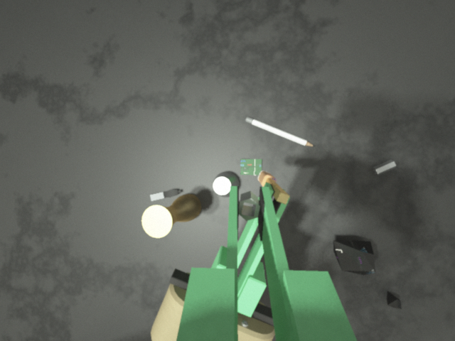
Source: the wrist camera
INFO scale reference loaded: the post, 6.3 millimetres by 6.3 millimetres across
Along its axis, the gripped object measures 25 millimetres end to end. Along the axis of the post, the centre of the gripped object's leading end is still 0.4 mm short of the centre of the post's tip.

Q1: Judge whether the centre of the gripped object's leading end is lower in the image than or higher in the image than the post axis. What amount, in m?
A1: 0.0014 m lower
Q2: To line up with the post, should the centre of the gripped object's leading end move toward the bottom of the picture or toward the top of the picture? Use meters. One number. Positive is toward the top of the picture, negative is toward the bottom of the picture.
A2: 0.0014
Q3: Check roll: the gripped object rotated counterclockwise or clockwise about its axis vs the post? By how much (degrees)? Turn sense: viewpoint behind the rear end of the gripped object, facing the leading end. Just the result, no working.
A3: 12° counterclockwise
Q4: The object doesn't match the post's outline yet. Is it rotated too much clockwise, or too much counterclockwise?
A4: It's rotated too much counterclockwise.
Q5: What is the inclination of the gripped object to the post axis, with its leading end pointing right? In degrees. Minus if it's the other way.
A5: 3
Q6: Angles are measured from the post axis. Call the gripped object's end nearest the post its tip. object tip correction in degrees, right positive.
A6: -3
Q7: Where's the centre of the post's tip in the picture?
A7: [283, 198]
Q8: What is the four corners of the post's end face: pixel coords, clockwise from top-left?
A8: [281, 192], [289, 196], [285, 204], [277, 200]
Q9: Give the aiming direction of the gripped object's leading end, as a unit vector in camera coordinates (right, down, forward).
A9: [0.07, -0.07, 1.00]
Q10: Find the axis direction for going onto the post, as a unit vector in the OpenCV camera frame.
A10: [0.03, -0.09, 1.00]
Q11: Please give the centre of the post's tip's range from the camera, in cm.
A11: 17.0 cm
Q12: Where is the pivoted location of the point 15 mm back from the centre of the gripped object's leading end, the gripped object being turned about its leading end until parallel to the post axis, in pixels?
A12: [249, 206]
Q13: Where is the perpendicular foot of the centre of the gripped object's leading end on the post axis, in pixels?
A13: [283, 198]
